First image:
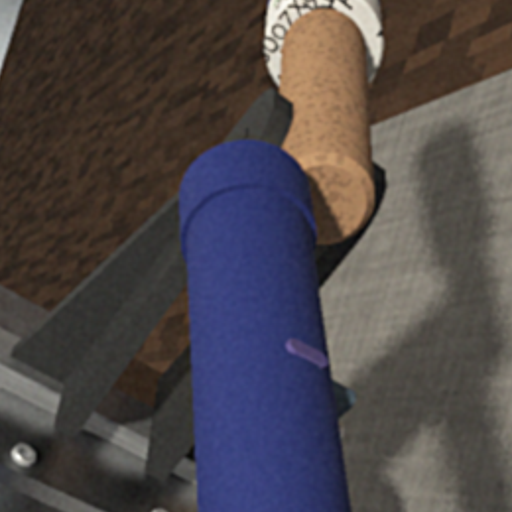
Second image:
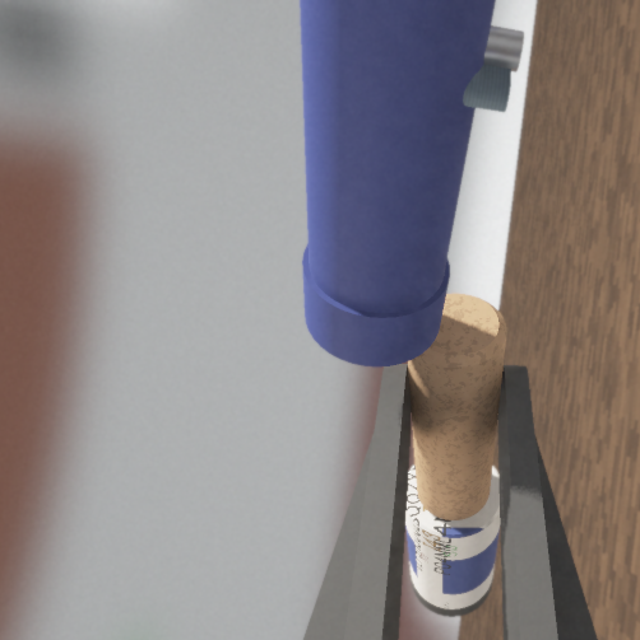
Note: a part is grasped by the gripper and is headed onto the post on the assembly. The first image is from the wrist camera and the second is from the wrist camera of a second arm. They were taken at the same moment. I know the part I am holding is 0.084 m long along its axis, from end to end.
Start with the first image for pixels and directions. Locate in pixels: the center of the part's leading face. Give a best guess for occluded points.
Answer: [244, 197]

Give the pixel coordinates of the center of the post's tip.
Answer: [323, 204]

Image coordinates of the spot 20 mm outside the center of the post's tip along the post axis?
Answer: [323, 274]

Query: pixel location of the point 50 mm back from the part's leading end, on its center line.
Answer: [266, 428]

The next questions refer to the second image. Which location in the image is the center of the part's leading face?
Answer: [373, 315]

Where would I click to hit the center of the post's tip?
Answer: [456, 323]

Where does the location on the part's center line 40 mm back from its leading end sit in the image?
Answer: [392, 71]

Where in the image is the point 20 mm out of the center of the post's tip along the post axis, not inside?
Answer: [457, 228]

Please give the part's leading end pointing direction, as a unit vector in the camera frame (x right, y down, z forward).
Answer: [-0.14, 0.59, 0.79]

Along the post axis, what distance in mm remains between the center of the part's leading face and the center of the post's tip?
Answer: 5.7 mm

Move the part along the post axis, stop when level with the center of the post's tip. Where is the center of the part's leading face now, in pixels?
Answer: [376, 339]

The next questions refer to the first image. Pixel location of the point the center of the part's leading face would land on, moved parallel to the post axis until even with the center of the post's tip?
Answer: [246, 179]

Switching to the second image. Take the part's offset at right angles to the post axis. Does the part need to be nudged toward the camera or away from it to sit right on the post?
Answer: Away from it

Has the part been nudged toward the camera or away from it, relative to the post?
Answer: Toward it

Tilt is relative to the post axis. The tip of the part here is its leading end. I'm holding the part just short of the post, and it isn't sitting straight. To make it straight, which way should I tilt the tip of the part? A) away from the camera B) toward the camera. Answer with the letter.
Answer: B
